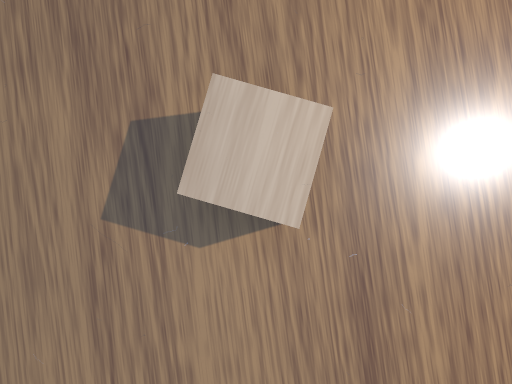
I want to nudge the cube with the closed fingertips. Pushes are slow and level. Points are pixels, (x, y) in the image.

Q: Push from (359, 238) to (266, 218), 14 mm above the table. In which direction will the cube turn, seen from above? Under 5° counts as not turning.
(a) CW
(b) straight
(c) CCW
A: a
